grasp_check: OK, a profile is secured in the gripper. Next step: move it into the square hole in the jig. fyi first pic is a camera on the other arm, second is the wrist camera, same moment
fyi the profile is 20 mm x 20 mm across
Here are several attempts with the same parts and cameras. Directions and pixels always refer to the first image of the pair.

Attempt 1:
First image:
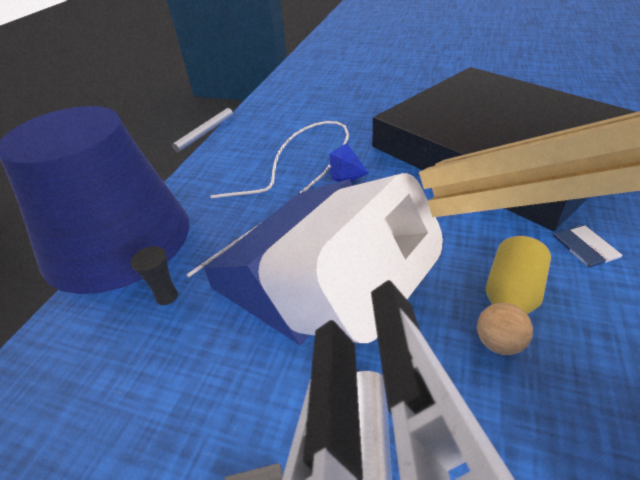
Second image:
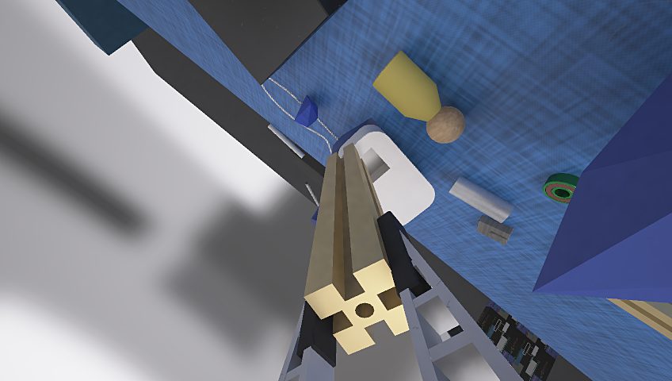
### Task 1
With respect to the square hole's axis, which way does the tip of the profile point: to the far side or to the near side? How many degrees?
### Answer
0 degrees
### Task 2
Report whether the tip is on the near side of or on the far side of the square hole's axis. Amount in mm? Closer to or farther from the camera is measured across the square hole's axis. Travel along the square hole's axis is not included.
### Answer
Far side, 11.6 mm
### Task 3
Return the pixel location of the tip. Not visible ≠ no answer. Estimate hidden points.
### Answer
(438,188)

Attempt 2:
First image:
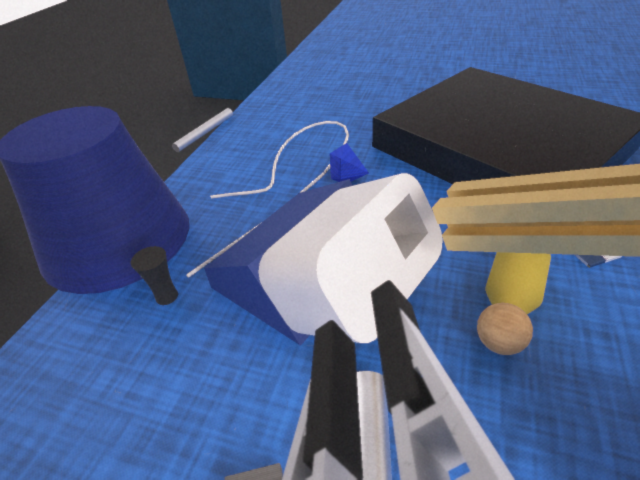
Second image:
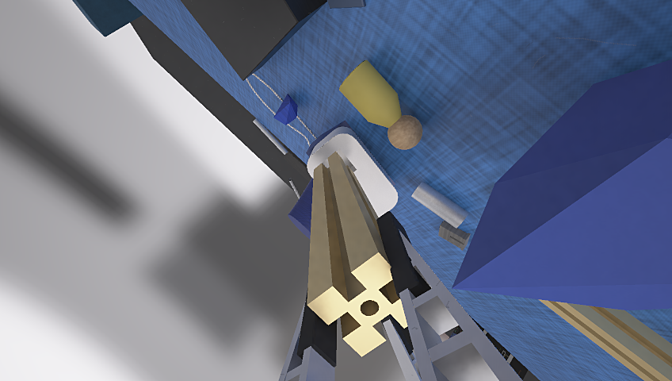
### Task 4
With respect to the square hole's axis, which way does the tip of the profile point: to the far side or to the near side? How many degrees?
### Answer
Near side, 2 degrees
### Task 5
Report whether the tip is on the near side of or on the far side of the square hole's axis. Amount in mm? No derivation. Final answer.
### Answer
Far side, 3.5 mm
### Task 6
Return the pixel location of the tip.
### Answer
(451,216)

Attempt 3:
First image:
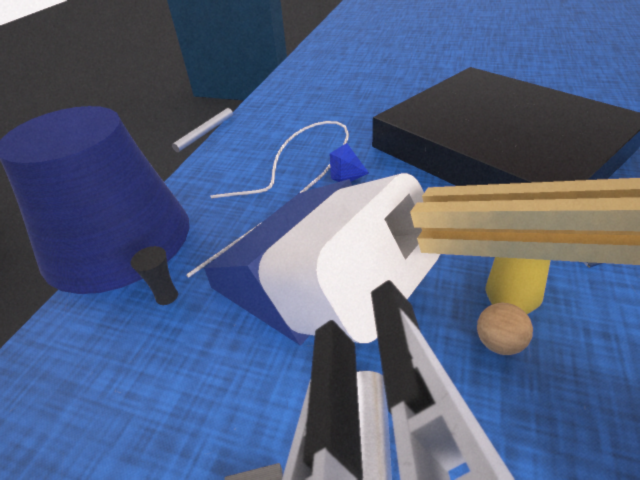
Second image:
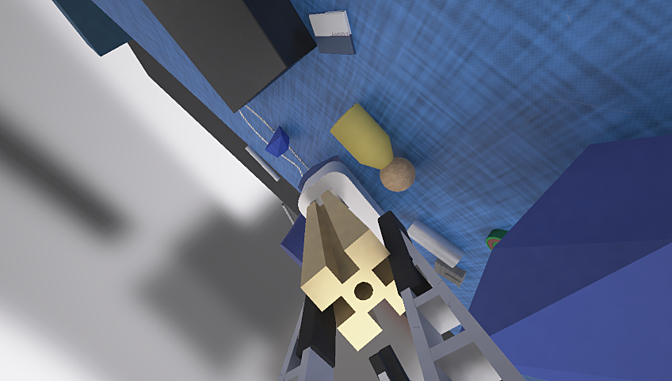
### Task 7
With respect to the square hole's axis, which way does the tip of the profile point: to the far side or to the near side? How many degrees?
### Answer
Near side, 12 degrees
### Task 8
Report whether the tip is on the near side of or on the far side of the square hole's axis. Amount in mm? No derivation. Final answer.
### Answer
Far side, 1.2 mm
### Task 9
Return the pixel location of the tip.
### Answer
(424,219)

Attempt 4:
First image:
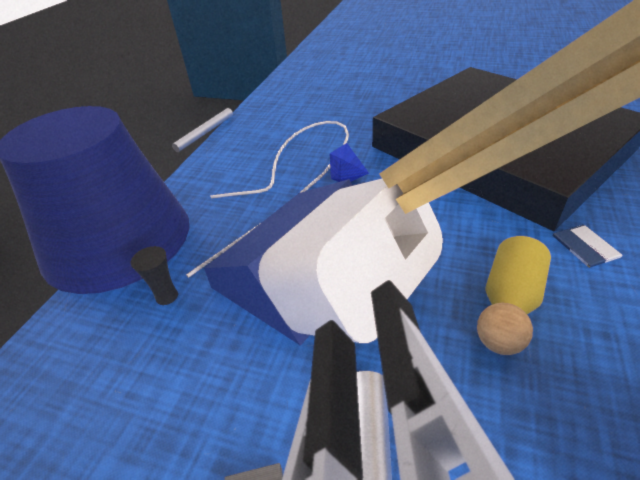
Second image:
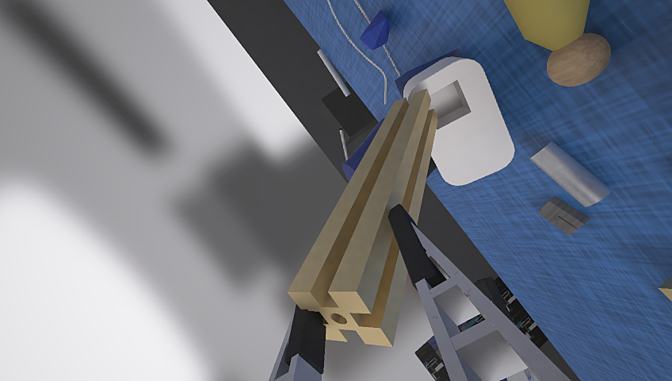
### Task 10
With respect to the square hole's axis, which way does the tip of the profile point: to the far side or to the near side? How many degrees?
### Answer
Far side, 9 degrees
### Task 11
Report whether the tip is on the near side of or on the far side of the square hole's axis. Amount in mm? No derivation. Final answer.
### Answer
Near side, 0.2 mm
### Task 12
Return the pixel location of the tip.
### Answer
(406,183)
